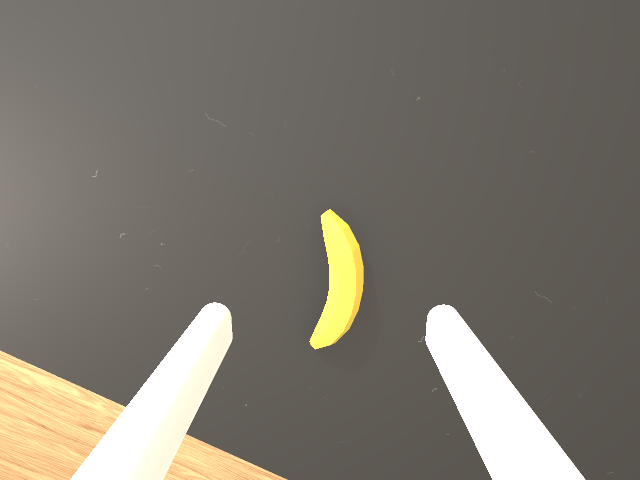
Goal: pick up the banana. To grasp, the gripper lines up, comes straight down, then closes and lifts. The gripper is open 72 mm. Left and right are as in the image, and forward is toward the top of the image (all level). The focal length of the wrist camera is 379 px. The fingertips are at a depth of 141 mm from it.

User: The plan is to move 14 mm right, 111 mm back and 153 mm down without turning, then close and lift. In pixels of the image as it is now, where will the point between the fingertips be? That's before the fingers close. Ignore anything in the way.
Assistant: [345, 362]

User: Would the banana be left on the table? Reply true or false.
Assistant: true

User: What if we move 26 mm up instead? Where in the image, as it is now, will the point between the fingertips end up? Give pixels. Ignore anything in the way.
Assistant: [328, 365]

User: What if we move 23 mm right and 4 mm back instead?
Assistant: [390, 337]

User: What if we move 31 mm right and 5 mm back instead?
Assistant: [412, 340]

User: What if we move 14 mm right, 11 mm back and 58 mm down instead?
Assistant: [355, 295]

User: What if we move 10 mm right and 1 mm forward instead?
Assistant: [355, 325]

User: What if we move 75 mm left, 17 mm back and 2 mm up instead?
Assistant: [133, 367]

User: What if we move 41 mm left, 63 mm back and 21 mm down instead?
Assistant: [240, 427]
